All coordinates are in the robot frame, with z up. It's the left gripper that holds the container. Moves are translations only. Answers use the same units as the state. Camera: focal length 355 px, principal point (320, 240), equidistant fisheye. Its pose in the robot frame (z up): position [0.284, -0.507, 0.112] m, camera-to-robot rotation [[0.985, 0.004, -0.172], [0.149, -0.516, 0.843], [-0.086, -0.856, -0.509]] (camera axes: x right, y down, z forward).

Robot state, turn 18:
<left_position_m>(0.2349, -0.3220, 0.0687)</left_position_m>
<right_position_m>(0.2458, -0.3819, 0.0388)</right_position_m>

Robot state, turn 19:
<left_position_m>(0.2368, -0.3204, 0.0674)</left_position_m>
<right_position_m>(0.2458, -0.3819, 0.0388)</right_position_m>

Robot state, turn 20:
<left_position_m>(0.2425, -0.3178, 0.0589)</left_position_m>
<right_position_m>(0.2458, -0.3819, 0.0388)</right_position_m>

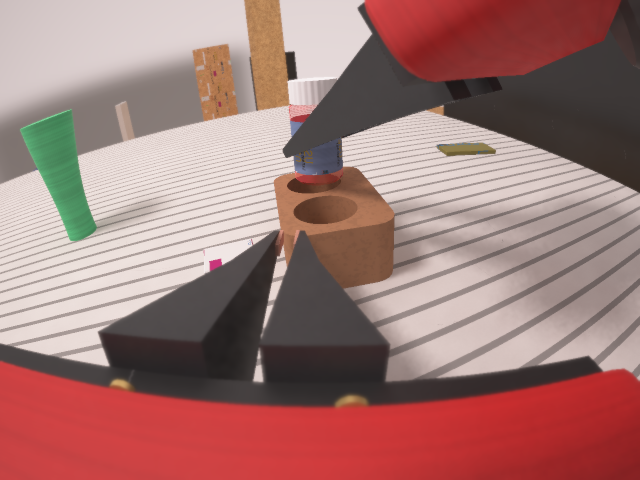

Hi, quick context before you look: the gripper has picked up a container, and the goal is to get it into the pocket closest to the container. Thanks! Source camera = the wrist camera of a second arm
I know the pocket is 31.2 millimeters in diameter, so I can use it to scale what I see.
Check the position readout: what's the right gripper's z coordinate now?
0.0388
